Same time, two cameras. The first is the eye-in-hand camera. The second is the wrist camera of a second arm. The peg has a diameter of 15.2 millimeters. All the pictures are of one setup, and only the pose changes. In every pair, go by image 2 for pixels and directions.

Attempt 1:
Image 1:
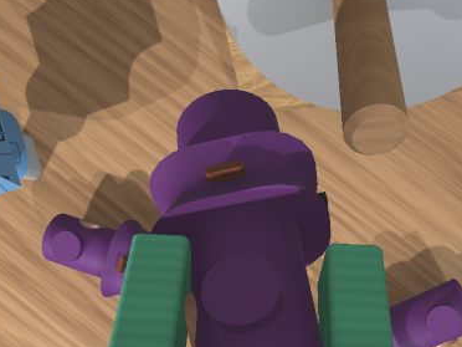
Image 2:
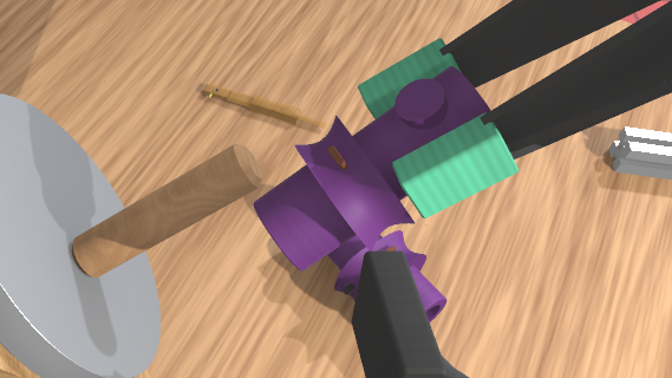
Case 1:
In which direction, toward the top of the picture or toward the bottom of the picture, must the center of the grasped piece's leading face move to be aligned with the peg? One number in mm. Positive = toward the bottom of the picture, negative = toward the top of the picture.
-22

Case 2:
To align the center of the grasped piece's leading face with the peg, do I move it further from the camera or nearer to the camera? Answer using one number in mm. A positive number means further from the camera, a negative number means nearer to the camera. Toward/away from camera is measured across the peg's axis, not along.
26

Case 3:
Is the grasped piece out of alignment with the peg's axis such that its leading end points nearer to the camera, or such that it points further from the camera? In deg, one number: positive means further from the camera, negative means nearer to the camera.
-7

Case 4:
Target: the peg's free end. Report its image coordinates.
(252, 162)

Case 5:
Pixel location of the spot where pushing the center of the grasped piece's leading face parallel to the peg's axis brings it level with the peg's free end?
(271, 240)

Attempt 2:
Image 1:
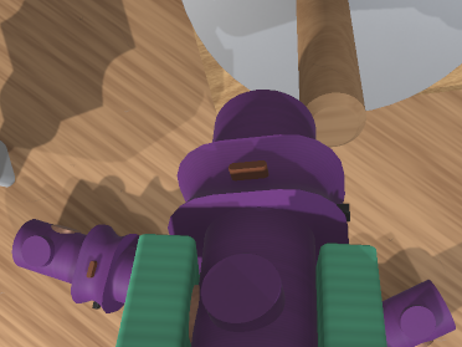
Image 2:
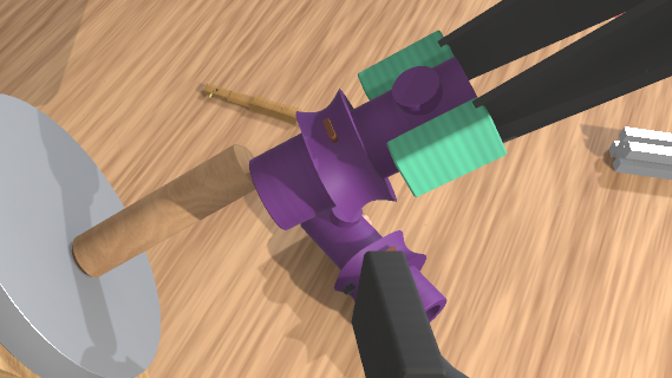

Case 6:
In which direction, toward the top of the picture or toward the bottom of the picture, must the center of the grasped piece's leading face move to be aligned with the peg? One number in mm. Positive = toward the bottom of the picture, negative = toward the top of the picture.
-11

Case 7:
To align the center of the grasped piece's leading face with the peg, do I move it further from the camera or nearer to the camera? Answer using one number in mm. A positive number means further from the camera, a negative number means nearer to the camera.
11

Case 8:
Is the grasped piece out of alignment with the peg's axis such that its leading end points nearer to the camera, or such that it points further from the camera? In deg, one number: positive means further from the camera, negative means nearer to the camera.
-1

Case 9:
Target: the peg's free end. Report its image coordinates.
(252, 162)

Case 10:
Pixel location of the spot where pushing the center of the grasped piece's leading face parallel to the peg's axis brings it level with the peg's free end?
(262, 198)

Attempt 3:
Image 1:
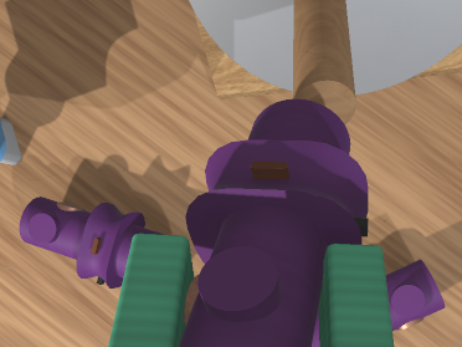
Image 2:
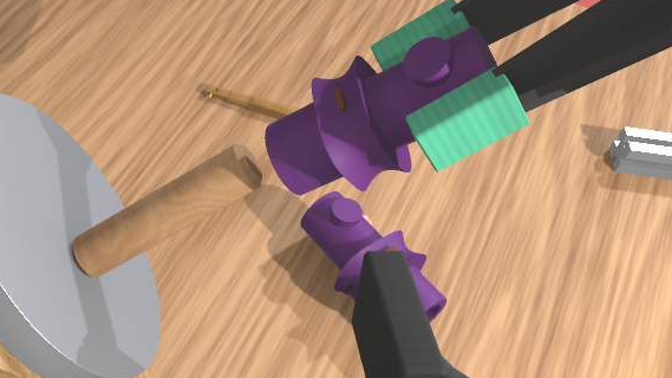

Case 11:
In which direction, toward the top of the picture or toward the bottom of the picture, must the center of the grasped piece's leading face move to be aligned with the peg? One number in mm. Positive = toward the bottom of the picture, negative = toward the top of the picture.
-4

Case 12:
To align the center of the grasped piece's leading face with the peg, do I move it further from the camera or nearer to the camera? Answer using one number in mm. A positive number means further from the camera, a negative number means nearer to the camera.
4

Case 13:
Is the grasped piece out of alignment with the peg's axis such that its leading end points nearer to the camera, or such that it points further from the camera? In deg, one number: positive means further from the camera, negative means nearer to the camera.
10

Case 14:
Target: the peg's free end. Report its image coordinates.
(252, 162)

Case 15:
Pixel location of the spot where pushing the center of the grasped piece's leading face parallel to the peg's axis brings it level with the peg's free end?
(256, 176)
